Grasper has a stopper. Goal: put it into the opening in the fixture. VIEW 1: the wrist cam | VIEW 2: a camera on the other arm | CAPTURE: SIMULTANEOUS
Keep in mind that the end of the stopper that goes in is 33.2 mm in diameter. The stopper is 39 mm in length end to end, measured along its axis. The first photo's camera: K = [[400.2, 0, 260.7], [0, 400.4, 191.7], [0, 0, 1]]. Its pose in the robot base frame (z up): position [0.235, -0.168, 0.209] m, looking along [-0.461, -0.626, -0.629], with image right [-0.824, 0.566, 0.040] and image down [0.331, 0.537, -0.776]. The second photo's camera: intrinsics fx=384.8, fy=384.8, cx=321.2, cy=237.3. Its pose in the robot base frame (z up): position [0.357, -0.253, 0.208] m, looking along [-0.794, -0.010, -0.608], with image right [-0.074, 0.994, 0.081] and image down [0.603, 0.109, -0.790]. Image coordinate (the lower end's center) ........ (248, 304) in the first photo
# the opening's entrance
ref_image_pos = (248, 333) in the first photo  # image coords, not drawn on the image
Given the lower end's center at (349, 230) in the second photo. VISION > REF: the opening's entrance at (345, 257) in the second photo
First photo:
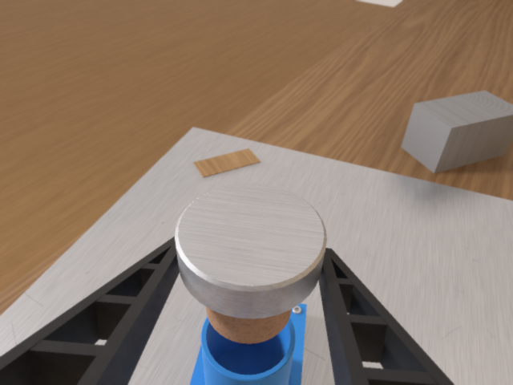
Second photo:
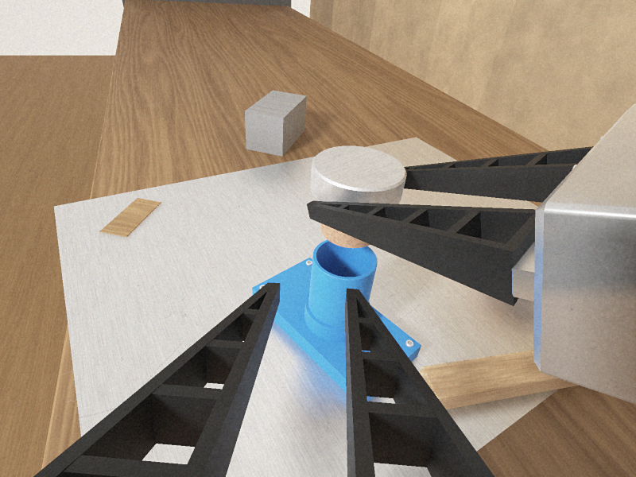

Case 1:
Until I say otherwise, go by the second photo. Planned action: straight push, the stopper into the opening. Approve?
Yes. It's lined up and straight, so guide it straight in.
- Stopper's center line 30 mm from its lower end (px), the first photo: (250, 248)
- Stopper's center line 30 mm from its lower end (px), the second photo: (356, 182)
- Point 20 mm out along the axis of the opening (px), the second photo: (349, 229)
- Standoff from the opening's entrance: 19.8 mm
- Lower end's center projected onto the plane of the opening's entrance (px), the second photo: (345, 257)
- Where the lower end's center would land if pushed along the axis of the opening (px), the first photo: (247, 333)
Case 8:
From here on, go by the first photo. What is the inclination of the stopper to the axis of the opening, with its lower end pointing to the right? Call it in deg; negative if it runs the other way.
0
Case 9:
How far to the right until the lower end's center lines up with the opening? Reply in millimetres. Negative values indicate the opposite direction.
0.2
